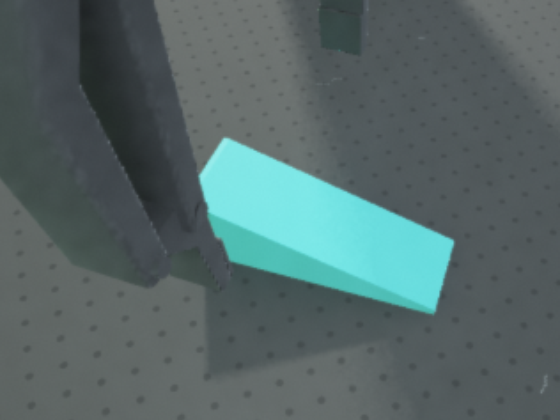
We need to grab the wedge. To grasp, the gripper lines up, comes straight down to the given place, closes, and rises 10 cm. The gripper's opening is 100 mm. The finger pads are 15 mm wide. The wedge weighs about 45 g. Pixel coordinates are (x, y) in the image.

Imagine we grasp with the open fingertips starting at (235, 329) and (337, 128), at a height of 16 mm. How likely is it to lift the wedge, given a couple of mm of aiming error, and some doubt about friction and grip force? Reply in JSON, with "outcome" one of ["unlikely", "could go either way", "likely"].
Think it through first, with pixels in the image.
Way in: clear.
The fingers overlap it by 7 mm from their tips.
Width at the pads: 32 mm
Once gripped, the pads press on it head-on.
Weight: about 45 g
Center of mass: (297, 225), 1 mm horizontally from the middle of where it's gripped
The pads can hold that.
Answer: {"outcome": "likely"}
